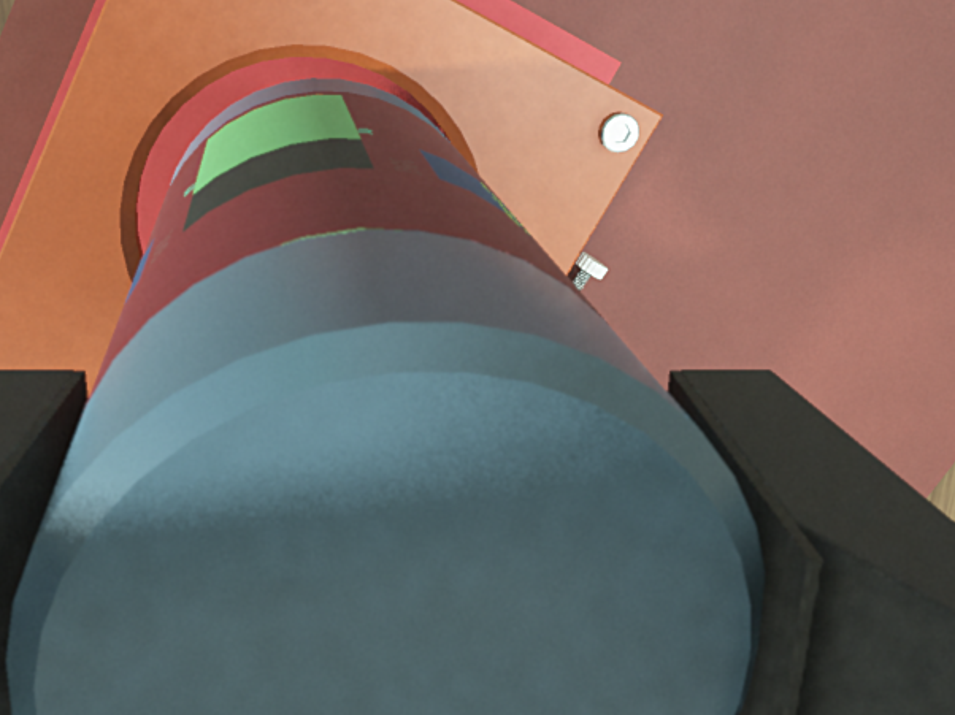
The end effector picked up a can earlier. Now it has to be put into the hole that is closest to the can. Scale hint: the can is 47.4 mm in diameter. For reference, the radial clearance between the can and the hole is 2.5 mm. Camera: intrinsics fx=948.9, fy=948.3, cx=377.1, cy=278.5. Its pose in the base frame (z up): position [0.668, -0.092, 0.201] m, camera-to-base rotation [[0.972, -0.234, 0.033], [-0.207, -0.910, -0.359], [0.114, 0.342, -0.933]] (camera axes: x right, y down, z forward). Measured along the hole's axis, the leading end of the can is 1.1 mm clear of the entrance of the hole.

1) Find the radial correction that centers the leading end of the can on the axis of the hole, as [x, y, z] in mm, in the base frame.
[-2.2, 0.3, 0.0]

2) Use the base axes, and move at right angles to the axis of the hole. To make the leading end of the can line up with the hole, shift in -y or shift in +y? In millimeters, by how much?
+y, 0.3 mm

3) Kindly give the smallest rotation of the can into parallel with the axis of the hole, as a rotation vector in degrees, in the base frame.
[0, 0, 0]

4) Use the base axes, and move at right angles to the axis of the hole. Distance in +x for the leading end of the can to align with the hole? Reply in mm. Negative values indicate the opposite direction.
-2.2

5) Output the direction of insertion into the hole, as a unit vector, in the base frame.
[0.00, 0.00, -1.00]

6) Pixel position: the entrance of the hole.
(306, 230)

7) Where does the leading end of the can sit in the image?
(321, 231)

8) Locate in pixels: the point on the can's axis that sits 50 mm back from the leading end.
(347, 372)

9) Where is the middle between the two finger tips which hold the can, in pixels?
(377, 470)

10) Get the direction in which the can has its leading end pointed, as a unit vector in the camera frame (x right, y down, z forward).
[-0.11, -0.34, 0.93]

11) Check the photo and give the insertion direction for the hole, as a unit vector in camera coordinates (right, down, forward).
[-0.11, -0.34, 0.93]

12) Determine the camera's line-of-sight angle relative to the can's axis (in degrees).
17 deg

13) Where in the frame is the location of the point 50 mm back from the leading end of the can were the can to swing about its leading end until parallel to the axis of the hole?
(349, 372)
